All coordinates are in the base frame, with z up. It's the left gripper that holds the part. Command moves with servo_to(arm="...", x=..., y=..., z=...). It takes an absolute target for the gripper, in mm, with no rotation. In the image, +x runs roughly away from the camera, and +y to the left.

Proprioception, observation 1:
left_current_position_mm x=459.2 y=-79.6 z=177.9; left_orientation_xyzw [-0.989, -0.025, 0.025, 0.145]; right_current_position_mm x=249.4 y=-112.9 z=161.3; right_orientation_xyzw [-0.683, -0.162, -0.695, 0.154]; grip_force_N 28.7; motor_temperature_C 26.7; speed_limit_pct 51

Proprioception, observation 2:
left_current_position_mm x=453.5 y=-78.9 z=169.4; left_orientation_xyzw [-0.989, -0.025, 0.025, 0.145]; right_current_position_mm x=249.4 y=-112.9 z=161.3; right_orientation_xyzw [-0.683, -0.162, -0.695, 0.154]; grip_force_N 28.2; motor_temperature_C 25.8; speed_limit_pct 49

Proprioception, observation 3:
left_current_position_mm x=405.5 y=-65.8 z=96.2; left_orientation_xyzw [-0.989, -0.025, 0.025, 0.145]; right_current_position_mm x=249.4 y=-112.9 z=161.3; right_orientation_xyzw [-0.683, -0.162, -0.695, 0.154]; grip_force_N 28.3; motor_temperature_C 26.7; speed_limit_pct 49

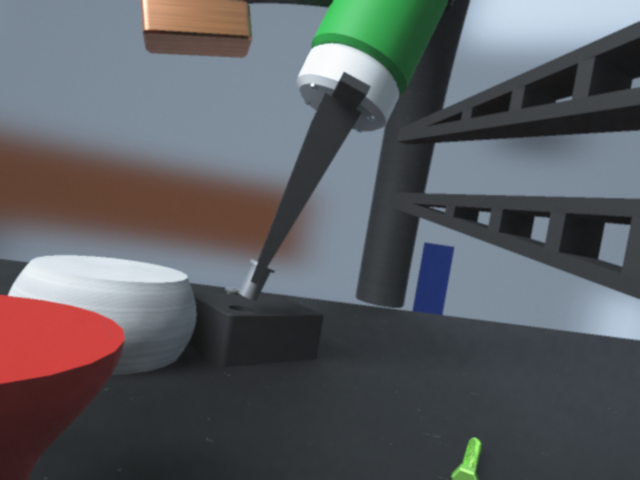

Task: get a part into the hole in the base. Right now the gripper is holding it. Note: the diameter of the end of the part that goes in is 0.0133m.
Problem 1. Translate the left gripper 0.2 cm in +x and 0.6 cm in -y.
servo_to(arm="left", x=407.5, y=-71.8, z=96.2)
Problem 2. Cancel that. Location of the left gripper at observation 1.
x=459.2 y=-79.6 z=177.9
